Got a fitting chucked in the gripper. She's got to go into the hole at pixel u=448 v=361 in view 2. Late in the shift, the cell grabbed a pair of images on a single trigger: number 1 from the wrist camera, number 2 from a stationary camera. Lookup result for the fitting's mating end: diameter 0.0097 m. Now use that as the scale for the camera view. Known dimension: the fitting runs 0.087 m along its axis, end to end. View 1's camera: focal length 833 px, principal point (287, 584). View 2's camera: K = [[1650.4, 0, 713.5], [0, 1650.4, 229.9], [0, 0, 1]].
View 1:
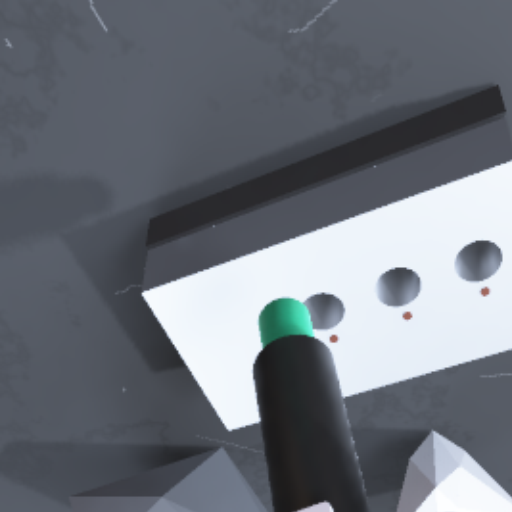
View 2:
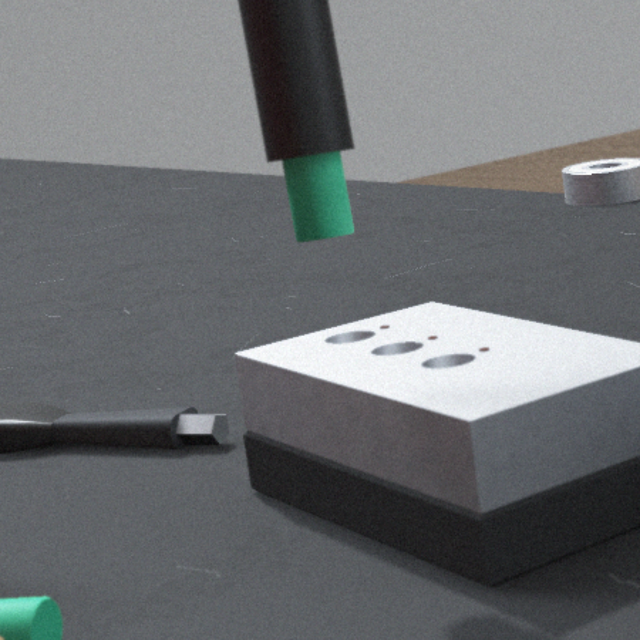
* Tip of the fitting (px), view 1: (283, 318)
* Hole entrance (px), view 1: (322, 312)
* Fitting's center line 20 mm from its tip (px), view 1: (298, 391)
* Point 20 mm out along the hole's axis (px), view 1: (324, 373)
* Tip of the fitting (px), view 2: (325, 237)
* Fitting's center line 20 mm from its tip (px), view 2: (304, 119)
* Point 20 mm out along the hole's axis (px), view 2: (434, 252)
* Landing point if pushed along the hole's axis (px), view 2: (347, 391)
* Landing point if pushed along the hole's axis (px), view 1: (284, 232)

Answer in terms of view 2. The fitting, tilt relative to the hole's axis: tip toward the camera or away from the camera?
Toward

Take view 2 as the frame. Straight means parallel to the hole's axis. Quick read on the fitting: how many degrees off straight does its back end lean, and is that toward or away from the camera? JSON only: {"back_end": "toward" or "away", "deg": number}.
{"back_end": "away", "deg": 7}

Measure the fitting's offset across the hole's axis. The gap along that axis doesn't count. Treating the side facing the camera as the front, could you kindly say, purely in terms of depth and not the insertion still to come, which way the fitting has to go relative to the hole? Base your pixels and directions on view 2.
Toward the back

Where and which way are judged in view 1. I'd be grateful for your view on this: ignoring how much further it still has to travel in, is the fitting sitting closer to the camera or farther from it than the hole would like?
closer
